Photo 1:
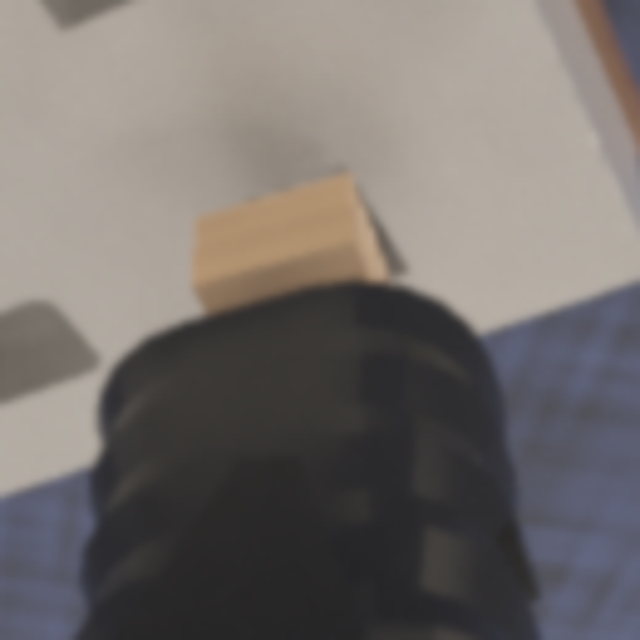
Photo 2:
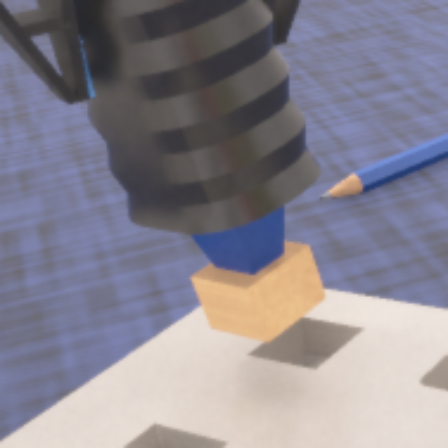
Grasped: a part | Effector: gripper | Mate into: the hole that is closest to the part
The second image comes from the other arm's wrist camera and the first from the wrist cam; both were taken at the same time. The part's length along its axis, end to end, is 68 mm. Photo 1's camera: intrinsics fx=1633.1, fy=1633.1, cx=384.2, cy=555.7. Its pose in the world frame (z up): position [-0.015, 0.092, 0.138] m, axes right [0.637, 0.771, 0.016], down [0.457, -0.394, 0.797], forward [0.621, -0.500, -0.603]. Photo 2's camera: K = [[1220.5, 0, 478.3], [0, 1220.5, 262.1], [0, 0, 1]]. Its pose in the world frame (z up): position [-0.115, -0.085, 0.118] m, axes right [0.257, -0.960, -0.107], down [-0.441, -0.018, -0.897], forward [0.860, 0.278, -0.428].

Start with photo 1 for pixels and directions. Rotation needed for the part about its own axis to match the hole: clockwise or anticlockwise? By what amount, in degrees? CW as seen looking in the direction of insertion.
Anticlockwise, 8.5°
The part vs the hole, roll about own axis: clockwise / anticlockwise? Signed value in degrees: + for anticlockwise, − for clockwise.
-8.5
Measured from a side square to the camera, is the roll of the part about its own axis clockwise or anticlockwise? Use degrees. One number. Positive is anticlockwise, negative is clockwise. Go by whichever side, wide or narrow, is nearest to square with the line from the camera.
+17.6
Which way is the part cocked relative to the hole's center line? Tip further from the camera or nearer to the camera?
Further
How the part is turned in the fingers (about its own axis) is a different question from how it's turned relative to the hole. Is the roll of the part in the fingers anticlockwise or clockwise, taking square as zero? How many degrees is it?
Anticlockwise, 13.5°
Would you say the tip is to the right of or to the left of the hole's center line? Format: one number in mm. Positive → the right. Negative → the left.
-1.0
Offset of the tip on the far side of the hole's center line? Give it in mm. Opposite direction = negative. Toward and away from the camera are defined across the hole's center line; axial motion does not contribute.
-6.6
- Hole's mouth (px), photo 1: [308, 245]
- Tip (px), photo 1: [298, 255]
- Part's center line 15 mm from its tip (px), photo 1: [301, 350]
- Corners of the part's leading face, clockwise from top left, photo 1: [200, 216], [347, 172], [392, 293], [253, 332]
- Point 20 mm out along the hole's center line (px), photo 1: [306, 384]
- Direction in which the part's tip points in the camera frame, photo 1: [-0.05, -0.72, 0.70]
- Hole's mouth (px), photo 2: [306, 341]
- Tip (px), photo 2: [269, 314]
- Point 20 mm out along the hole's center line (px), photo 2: [288, 248]
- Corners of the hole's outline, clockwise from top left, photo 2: [246, 355], [298, 315], [365, 328], [315, 369]
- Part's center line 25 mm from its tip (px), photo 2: [226, 196]
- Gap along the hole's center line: 8.8 mm
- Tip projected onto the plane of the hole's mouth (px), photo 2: [277, 355]
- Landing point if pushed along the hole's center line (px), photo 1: [300, 197]
